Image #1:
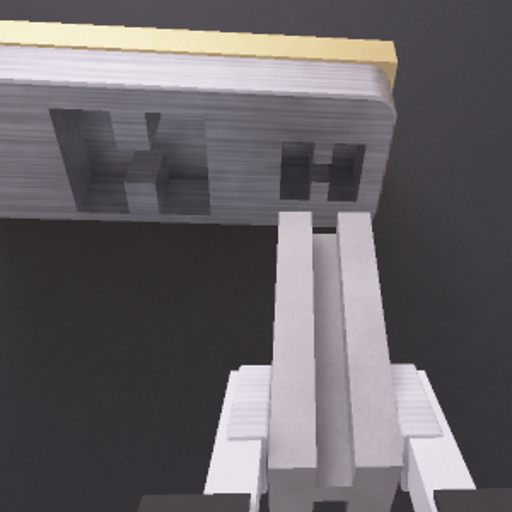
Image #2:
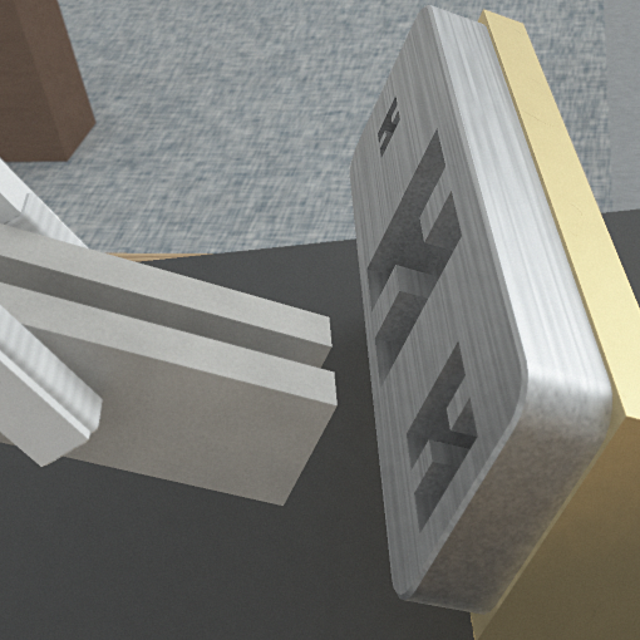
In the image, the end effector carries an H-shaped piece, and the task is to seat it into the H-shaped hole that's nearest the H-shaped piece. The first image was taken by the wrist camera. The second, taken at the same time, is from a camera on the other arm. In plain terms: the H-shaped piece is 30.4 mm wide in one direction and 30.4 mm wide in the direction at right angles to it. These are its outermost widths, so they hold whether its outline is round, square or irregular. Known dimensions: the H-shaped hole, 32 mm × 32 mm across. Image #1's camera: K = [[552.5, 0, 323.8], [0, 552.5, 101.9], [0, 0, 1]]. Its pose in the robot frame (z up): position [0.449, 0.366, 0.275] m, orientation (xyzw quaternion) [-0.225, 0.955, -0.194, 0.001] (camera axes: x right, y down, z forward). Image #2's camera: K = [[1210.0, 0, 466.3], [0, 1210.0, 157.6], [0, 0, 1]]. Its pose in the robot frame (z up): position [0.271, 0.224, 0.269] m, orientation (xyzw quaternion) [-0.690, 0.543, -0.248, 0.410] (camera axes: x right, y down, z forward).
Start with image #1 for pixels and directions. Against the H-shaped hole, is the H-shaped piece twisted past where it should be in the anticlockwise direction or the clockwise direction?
anticlockwise
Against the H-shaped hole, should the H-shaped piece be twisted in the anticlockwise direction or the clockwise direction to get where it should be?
clockwise
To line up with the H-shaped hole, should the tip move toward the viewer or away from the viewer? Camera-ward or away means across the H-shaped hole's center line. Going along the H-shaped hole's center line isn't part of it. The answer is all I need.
toward
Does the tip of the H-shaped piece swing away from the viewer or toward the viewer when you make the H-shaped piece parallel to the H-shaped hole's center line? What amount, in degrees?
toward, 2°
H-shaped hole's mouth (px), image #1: [321, 173]
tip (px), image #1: [322, 241]
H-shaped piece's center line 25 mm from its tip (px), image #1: [325, 304]
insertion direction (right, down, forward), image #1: [-0.03, -0.61, 0.79]
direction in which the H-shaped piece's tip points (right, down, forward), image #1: [-0.03, -0.59, 0.81]
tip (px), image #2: [306, 409]
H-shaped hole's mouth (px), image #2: [439, 435]
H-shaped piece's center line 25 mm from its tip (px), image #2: [200, 382]
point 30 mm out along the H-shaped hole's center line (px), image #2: [319, 407]
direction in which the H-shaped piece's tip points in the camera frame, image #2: [0.89, 0.31, 0.34]
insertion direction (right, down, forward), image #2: [0.90, 0.29, 0.33]
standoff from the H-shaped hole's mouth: 32.4 mm
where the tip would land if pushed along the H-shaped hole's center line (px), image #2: [436, 439]
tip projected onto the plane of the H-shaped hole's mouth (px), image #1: [320, 176]
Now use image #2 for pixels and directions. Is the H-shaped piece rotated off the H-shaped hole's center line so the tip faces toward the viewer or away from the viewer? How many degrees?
away, 1°
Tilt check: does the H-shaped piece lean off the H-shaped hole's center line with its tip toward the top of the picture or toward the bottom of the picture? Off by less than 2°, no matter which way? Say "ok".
ok
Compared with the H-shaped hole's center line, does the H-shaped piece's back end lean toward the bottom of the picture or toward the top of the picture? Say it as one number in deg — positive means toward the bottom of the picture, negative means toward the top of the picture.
-1
